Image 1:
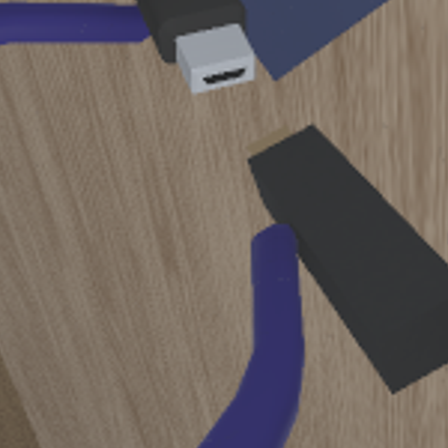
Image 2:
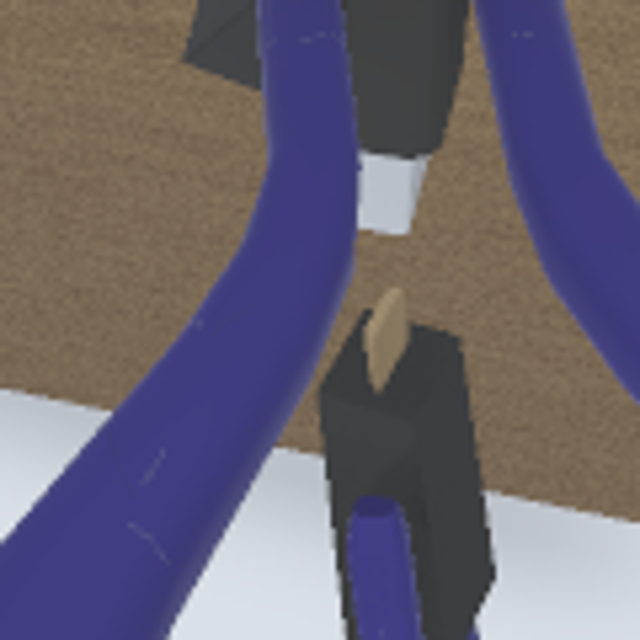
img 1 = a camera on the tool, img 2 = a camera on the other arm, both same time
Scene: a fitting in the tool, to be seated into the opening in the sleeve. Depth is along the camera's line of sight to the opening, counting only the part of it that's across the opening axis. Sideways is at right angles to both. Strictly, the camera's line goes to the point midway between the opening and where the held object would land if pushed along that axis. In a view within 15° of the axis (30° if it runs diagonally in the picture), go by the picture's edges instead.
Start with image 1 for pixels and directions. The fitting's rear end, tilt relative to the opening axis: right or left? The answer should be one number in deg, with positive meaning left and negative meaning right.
-8

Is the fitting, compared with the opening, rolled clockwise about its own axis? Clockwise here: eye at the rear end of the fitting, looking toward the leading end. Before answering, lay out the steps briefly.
Across its leading end, its midline runs from (247, 148) to (285, 128)
Matched to the opening, that would run from (246, 145) to (286, 132)
So it's rolled about 13° counterclockwise
Final answer: No

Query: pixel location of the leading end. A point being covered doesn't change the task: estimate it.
(266, 138)

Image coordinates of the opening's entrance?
(224, 76)

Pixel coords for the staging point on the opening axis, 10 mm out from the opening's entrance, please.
(253, 135)

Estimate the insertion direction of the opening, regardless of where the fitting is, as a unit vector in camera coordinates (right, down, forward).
[-0.31, -0.73, 0.60]

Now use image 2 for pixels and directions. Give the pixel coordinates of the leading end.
(381, 311)

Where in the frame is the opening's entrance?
(388, 194)

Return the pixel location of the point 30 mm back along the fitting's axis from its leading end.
(417, 580)

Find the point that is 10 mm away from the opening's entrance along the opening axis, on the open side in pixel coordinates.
(378, 312)

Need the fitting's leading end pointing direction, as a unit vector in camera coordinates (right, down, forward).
[-0.17, -0.73, -0.66]

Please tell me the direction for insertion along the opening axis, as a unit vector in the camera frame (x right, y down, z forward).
[-0.01, -0.78, -0.62]

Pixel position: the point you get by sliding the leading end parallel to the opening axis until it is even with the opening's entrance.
(392, 183)

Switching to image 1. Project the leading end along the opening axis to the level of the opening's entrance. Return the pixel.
(234, 74)

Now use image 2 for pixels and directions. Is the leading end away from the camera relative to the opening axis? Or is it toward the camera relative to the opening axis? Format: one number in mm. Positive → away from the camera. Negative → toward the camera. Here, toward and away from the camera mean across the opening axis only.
+1.1

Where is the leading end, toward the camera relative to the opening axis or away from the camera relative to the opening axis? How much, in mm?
Away, 1.1 mm
